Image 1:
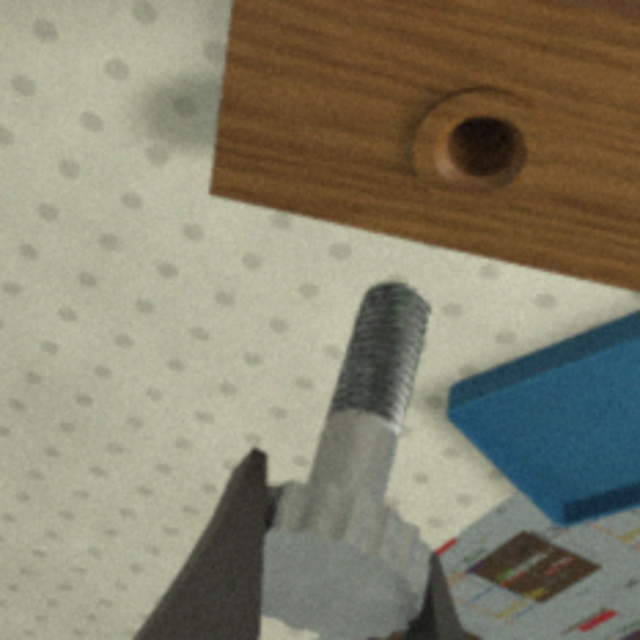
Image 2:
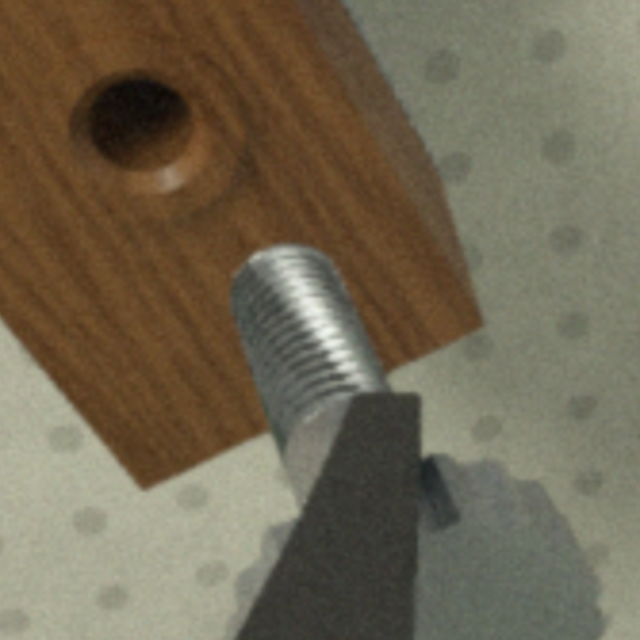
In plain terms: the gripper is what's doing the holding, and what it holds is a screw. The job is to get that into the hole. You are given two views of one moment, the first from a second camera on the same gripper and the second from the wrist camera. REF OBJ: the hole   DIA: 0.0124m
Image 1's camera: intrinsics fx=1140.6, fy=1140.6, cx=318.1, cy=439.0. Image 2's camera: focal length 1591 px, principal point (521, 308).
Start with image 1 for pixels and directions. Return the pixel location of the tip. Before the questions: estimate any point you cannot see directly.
(396, 304)

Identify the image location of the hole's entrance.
(480, 153)

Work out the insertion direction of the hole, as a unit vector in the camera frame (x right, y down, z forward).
[0.14, -0.72, 0.68]

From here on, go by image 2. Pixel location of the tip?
(284, 290)

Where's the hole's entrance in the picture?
(141, 133)

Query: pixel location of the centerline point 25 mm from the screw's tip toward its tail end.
(340, 432)

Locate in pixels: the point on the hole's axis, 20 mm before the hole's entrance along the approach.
(137, 215)

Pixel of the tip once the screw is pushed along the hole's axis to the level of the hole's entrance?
(269, 153)

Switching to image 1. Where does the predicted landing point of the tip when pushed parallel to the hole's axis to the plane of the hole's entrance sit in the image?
(412, 194)

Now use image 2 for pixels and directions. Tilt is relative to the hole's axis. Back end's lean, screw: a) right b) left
a

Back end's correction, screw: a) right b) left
b

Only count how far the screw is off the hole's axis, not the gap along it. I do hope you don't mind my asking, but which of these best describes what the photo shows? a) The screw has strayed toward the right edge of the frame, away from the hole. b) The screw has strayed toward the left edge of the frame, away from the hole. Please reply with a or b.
a

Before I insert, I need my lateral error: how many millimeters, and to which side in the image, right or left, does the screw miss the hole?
14.9 mm, right

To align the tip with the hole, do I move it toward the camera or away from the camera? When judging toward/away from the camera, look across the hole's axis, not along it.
Toward
